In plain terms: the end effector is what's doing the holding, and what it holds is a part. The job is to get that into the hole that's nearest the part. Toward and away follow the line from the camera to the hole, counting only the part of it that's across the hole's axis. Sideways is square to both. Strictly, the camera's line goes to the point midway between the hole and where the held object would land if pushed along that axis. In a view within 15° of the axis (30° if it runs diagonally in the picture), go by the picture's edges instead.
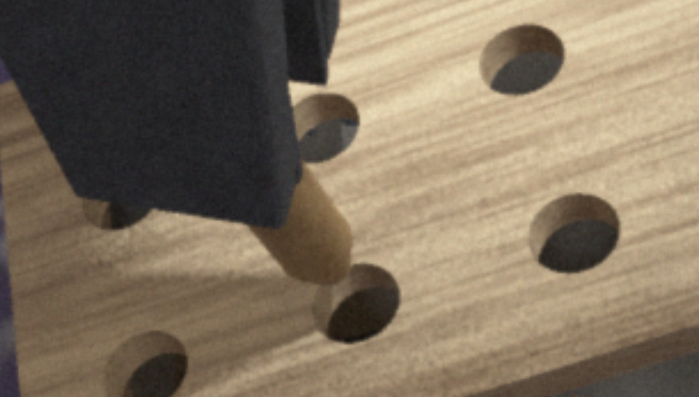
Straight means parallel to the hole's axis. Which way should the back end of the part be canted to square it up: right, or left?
It should be canted right.
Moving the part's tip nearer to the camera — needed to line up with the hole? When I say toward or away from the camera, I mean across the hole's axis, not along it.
yes
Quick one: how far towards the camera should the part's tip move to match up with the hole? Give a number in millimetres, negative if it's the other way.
2.2
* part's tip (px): (330, 265)
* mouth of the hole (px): (355, 303)
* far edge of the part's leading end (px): (320, 249)
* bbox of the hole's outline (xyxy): [311, 263, 400, 343]
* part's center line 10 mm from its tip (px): (291, 214)
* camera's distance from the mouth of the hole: 16.3 cm
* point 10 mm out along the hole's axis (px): (321, 245)
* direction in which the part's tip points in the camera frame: [0.31, 0.42, 0.86]
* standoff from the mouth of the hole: 3.8 mm
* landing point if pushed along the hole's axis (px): (342, 287)
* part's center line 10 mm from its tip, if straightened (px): (294, 205)
